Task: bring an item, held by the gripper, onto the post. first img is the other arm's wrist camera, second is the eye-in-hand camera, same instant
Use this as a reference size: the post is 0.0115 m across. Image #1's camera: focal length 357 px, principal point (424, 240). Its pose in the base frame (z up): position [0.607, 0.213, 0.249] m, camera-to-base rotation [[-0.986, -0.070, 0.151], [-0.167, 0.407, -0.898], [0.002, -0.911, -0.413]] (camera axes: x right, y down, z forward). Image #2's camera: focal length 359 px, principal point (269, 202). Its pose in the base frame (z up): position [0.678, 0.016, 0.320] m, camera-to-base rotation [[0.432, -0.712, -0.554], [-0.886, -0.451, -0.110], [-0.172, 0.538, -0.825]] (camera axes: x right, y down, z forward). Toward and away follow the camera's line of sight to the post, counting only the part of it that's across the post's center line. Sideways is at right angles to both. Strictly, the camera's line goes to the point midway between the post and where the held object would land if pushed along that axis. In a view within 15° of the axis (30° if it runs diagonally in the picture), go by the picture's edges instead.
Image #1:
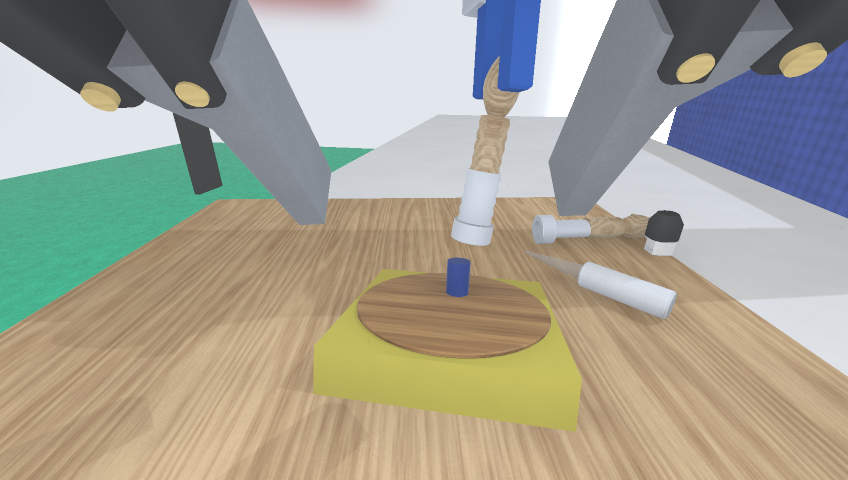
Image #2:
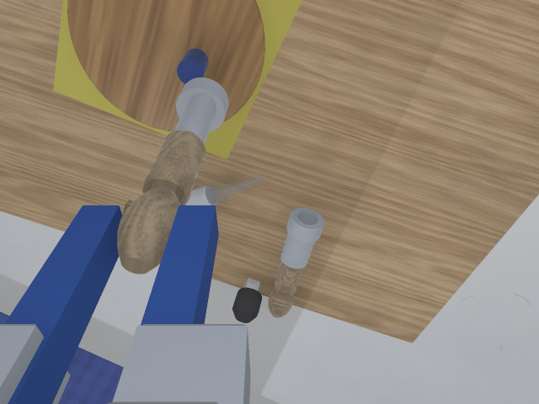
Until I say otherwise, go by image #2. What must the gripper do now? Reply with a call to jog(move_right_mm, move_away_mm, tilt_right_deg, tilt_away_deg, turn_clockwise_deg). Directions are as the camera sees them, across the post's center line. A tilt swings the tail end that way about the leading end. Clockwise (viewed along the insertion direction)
jog(-10.2, -4.0, 1, -8, 0)
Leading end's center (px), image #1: (470, 239)
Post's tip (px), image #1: (459, 260)
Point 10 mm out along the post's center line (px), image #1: (460, 241)
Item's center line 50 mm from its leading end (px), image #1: (490, 140)
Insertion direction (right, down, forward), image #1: [-0.03, 0.97, 0.23]
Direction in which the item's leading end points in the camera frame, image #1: [-0.16, 0.95, 0.28]
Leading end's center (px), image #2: (205, 99)
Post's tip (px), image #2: (190, 72)
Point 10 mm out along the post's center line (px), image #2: (186, 80)
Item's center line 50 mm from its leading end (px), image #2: (174, 173)
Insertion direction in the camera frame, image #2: [0.00, -0.61, 0.79]
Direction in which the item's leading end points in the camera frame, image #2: [0.08, -0.70, 0.71]
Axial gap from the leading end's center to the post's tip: 9.0 mm
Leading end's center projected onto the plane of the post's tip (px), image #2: (208, 91)
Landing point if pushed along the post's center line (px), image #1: (469, 256)
